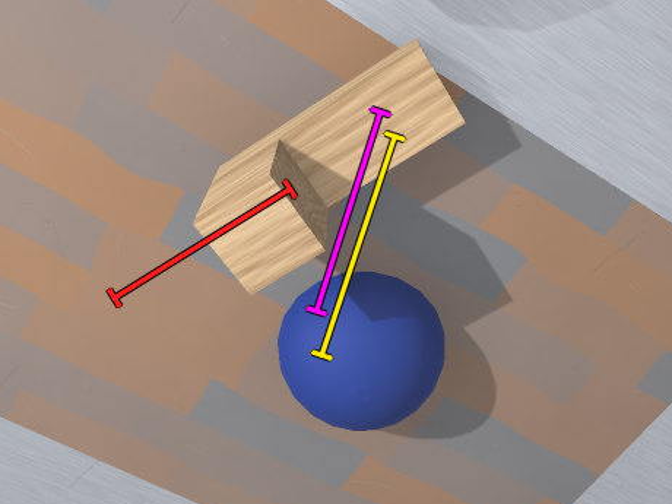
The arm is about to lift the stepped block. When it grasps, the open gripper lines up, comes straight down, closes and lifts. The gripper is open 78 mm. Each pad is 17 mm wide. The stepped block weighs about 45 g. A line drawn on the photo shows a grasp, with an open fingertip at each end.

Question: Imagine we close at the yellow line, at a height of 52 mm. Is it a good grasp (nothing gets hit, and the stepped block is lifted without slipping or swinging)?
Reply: No.
